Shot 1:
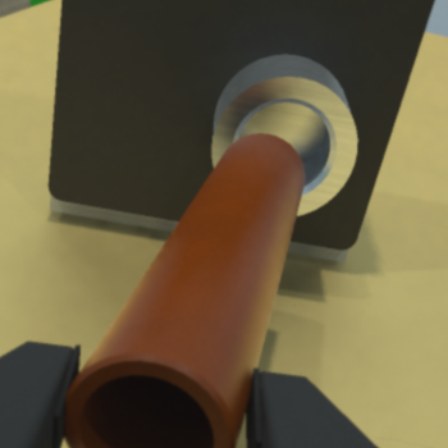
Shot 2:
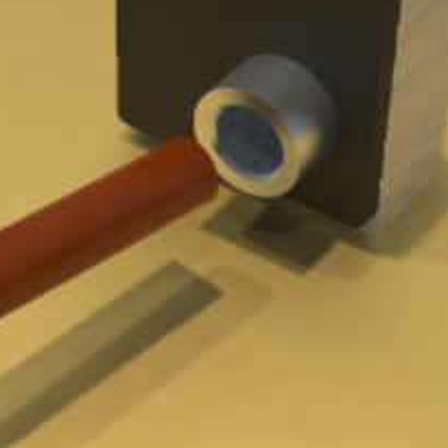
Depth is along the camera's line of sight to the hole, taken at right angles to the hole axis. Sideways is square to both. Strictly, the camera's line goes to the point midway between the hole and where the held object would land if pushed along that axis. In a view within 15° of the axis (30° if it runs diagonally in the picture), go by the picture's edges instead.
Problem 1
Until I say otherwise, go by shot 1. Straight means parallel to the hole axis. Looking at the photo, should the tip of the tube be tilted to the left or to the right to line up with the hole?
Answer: To the left.

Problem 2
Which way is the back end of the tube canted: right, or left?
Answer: It's canted left.

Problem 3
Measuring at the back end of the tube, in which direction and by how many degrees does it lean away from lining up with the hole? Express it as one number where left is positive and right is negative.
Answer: +7°

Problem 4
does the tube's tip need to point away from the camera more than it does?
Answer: no

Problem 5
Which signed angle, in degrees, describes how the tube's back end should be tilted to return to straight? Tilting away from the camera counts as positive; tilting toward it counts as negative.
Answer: +8°

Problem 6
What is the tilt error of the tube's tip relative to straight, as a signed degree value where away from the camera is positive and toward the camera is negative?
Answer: +8°

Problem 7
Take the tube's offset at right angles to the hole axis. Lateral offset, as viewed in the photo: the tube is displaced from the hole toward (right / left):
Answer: Left

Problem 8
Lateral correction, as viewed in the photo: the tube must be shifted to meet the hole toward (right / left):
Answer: Right

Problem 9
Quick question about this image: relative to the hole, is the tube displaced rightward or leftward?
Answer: It's displaced leftward.
